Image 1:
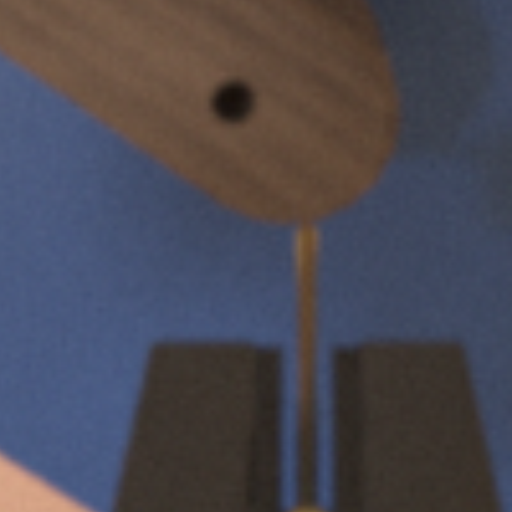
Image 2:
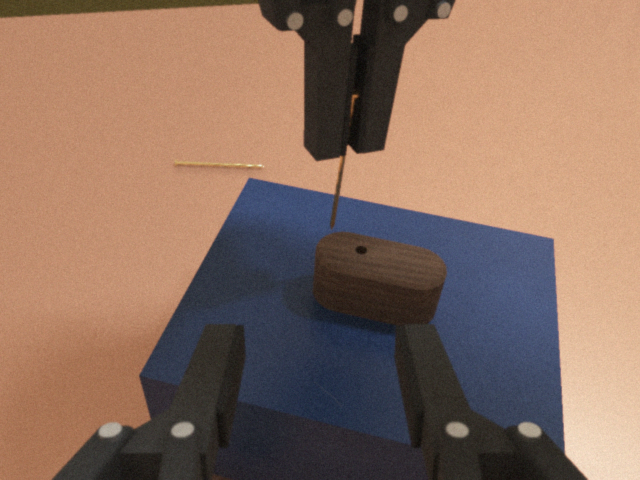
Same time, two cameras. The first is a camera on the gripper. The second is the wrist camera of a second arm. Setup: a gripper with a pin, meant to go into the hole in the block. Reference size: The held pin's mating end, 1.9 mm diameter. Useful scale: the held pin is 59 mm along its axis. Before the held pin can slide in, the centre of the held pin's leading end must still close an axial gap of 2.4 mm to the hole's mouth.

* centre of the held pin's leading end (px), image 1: [307, 221]
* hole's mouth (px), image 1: [233, 102]
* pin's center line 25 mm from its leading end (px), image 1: [307, 332]
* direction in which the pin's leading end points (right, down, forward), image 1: [0.00, -0.31, 0.95]
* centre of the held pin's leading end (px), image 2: [331, 229]
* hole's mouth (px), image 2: [361, 250]
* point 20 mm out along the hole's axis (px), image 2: [367, 209]
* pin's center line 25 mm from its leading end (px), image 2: [339, 177]
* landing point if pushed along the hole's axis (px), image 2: [331, 234]
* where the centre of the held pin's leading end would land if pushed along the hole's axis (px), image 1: [305, 212]

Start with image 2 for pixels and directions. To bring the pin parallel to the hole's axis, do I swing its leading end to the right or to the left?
right

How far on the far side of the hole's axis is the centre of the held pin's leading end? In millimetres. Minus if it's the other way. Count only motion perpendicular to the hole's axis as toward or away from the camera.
7

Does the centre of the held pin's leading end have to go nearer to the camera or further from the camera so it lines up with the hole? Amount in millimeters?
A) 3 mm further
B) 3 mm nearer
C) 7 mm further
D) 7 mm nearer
D
